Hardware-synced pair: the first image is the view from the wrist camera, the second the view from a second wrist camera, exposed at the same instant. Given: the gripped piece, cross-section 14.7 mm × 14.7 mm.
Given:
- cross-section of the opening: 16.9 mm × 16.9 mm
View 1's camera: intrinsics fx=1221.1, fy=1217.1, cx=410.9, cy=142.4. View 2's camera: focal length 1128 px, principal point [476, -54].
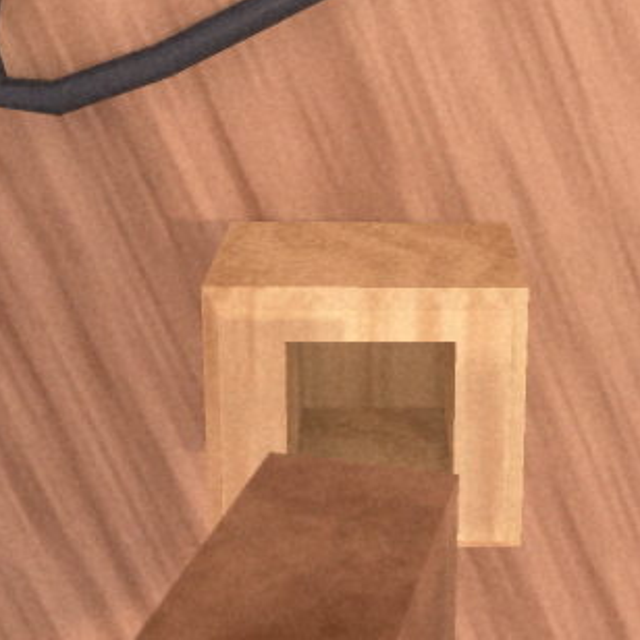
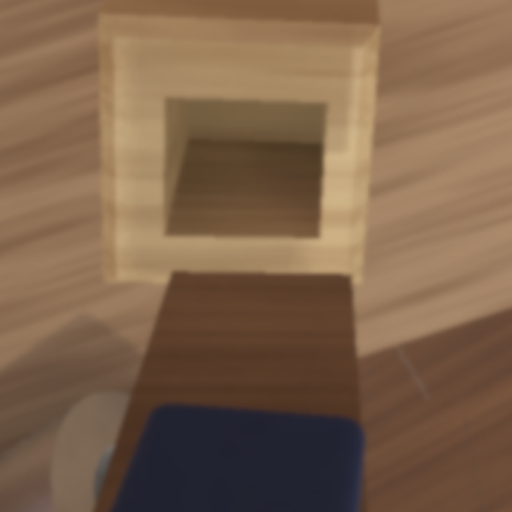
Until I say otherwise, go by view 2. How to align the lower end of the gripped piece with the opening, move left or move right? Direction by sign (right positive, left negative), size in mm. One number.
-3.4

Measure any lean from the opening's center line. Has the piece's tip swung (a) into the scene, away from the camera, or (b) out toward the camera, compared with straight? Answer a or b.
a
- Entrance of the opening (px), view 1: [370, 420]
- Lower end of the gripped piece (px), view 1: [362, 549]
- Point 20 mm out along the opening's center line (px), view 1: [365, 524]
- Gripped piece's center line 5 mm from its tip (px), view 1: [345, 586]
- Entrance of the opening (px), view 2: [244, 170]
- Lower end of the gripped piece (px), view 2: [258, 355]
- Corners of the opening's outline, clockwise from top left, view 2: [164, 97], [327, 102], [320, 238], [163, 236]
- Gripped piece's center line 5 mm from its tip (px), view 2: [254, 385]
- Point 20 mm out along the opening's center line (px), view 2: [227, 285]
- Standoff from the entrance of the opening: 29.5 mm
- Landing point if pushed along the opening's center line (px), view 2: [276, 171]
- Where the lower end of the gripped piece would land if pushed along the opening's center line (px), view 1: [370, 389]
